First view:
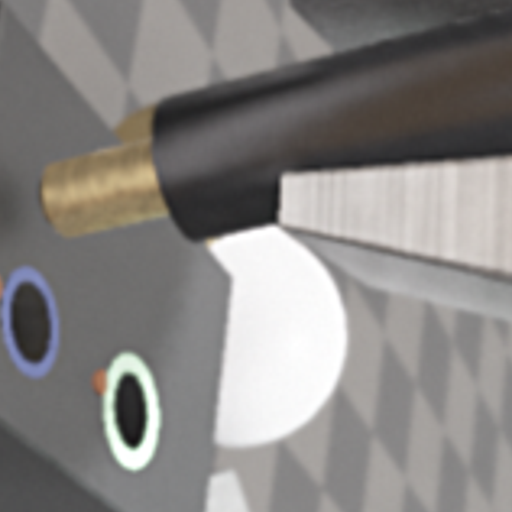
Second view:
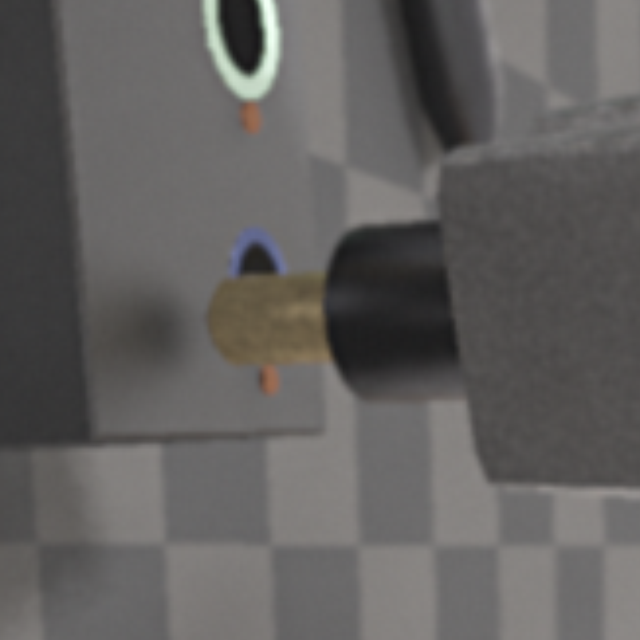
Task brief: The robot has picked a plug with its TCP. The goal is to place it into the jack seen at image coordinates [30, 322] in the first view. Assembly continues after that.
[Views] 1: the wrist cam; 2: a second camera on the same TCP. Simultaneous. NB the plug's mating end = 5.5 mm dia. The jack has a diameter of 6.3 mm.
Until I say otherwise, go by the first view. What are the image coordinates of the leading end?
(51, 202)
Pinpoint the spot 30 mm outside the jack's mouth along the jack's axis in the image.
(411, 291)
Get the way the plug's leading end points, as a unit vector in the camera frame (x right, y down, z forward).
[-0.92, 0.11, 0.37]
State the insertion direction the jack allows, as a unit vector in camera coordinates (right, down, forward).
[-0.93, 0.00, 0.37]
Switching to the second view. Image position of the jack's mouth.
(260, 290)
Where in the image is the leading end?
(224, 322)
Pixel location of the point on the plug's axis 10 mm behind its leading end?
(356, 315)
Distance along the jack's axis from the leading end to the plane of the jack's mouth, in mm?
1.9 mm
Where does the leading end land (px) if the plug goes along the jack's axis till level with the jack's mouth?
(198, 324)
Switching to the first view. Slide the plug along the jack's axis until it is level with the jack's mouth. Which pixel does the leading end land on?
(29, 205)
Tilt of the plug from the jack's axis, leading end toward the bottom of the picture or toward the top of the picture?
Down
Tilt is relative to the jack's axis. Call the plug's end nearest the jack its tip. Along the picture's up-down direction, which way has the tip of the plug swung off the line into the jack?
Downward
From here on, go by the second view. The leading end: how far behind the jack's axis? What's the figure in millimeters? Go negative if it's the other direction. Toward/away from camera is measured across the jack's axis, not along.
-8.6
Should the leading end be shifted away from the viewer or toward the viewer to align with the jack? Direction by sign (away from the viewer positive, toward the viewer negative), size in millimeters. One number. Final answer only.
+8.6
